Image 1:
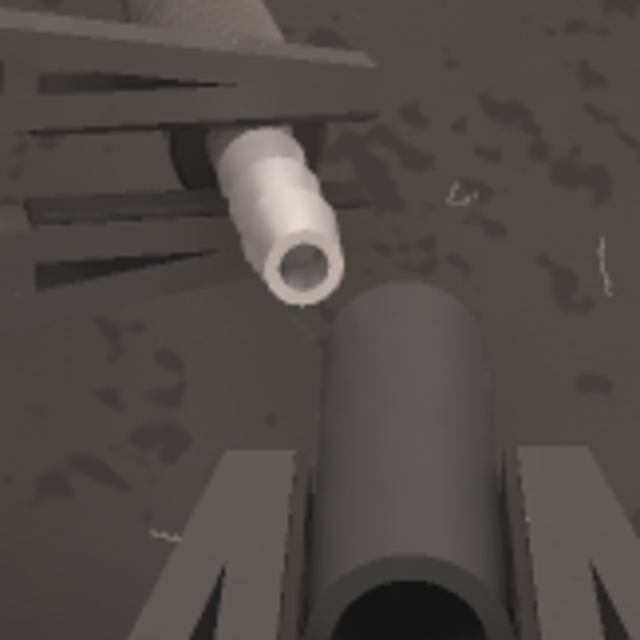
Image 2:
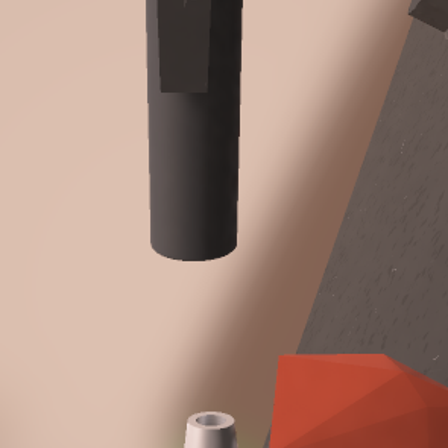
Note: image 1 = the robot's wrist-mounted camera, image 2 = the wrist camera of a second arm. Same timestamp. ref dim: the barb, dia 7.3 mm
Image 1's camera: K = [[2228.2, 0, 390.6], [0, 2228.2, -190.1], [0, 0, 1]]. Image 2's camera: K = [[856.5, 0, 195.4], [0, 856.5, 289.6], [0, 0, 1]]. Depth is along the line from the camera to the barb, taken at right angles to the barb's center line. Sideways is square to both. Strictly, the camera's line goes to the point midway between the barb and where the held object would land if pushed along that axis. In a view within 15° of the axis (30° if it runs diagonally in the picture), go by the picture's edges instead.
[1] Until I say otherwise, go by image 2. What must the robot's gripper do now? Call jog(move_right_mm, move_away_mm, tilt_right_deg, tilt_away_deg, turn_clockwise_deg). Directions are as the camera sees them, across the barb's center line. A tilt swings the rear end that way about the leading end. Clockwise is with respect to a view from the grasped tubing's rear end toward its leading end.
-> jog(2.0, -3.0, -1, 11, 0)
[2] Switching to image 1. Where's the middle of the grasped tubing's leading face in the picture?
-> (405, 357)
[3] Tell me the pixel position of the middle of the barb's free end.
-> (304, 267)
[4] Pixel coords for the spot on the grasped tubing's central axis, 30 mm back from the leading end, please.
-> (408, 606)
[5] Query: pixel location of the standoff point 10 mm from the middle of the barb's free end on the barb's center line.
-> (327, 321)
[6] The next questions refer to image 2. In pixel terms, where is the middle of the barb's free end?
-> (210, 420)
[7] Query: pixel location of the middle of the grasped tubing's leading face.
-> (193, 245)
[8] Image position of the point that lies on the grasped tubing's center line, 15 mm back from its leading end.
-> (193, 121)
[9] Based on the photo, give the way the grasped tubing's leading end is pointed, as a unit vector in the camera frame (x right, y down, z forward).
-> [0.00, 0.91, 0.42]
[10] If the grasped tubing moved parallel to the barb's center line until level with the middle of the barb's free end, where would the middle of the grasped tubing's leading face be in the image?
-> (194, 411)
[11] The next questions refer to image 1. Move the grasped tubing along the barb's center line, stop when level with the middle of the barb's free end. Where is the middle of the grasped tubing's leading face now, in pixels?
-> (346, 239)
